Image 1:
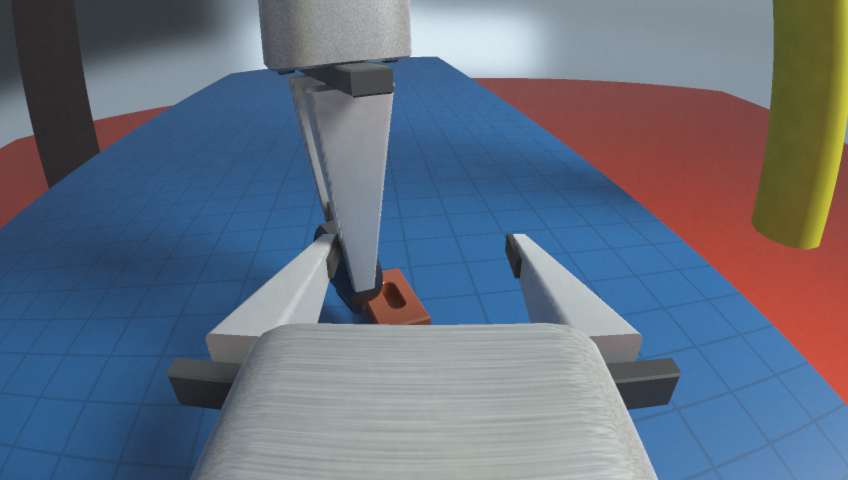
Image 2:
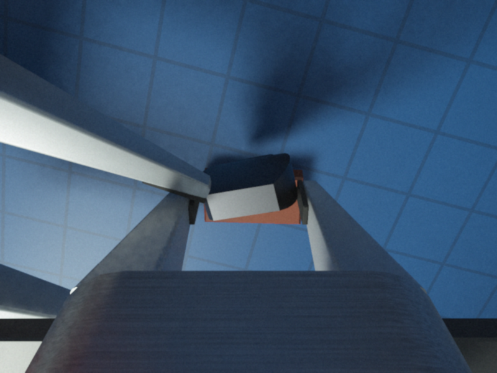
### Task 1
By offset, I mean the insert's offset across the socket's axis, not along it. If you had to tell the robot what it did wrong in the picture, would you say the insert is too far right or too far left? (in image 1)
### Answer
I'd say it's too far left.
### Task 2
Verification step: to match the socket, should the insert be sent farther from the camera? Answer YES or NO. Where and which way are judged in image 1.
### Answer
YES
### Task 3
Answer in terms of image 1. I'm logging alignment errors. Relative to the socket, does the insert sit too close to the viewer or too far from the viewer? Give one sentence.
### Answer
It sits too close to the viewer.
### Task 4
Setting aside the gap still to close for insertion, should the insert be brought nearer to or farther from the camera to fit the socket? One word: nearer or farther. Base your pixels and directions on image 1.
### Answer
farther
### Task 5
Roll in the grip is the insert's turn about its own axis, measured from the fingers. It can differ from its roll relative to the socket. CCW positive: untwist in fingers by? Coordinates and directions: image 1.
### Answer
-14°
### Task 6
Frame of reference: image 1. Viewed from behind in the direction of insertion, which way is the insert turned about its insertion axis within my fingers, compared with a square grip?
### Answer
Anticlockwise
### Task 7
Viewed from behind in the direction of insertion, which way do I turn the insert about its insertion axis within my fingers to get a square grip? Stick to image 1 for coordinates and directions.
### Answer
Clockwise
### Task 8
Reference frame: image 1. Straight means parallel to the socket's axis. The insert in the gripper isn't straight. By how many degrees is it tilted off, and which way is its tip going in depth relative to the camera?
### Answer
5°, tip away from the camera
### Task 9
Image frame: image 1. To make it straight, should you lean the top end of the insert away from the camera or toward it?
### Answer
away
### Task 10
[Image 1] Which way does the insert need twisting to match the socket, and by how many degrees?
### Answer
Clockwise, 14°
